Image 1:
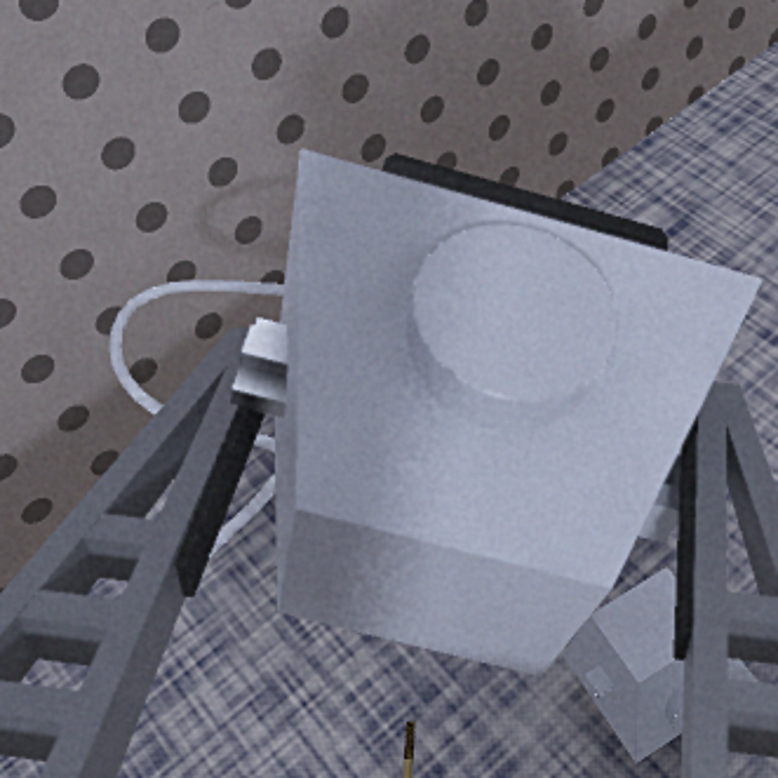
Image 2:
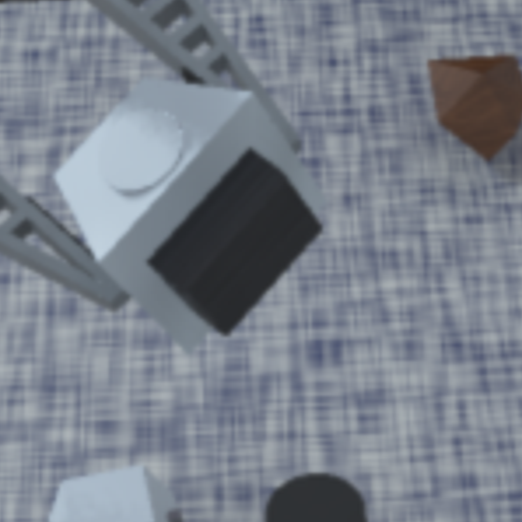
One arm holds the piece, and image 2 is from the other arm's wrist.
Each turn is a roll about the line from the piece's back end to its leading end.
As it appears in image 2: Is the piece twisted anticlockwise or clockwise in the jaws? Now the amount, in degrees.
anticlockwise, 13°
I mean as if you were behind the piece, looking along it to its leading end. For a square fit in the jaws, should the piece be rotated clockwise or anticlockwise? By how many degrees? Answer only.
anticlockwise, 13°
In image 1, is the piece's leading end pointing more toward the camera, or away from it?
away
